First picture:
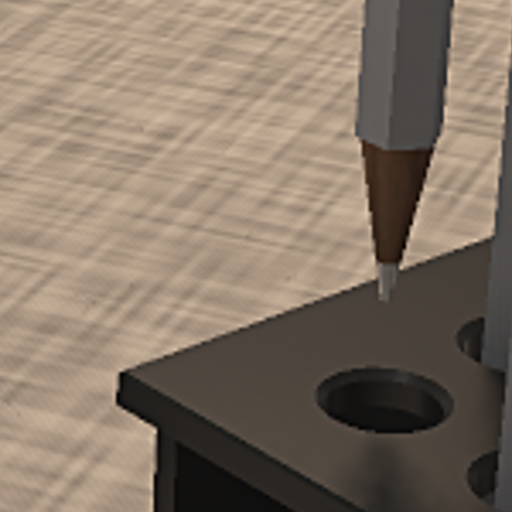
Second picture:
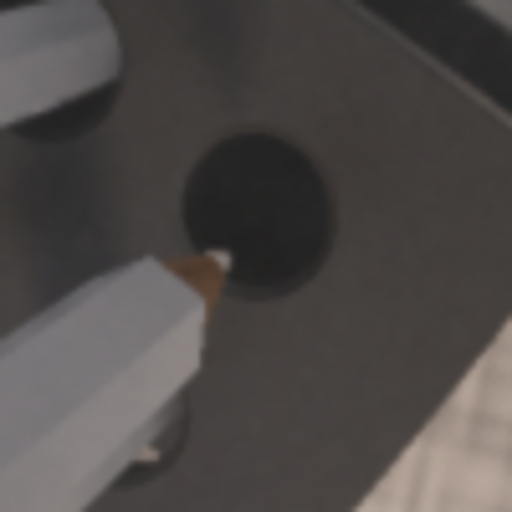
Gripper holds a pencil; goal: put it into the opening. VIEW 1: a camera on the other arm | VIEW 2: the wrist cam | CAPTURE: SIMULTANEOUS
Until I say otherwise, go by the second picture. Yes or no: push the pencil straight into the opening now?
Yes. It's lined up and straight, so push it straight in.
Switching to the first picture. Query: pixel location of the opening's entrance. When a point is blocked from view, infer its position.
[384, 399]
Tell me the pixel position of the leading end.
[385, 299]
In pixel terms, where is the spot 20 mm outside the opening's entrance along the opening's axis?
[400, 206]
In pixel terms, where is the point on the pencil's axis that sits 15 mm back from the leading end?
[397, 151]
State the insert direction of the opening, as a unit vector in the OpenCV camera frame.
[-0.04, 0.92, 0.39]
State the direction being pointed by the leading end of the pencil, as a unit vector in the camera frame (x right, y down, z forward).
[-0.04, 0.92, 0.39]
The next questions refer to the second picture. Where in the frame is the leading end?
[224, 258]
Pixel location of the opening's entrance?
[251, 213]
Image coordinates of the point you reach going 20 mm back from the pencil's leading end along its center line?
[124, 340]
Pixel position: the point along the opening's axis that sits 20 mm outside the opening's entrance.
[166, 279]
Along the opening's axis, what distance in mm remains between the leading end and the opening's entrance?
9.9 mm
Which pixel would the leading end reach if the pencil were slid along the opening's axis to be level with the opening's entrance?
[262, 227]
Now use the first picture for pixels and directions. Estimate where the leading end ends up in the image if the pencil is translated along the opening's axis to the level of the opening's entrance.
[377, 393]
